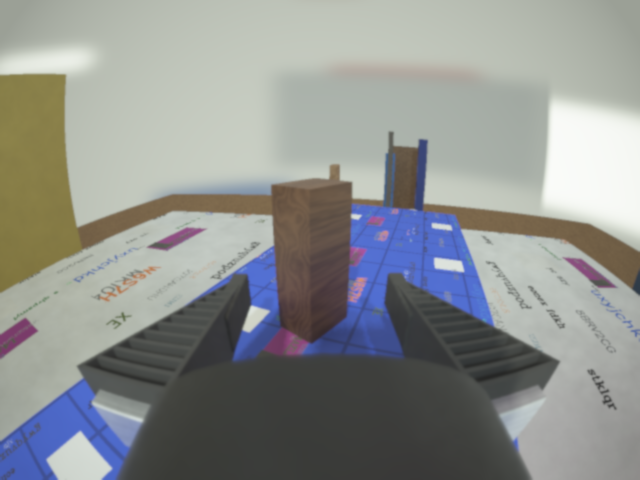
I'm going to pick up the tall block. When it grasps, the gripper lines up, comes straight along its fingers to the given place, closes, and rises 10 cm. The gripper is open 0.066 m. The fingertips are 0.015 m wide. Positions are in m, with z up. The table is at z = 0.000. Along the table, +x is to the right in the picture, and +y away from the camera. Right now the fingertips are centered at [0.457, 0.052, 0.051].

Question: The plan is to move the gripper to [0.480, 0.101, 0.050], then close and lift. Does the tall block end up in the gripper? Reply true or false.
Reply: false

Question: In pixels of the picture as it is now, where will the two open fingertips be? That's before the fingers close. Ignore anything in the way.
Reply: [301, 252] and [401, 251]
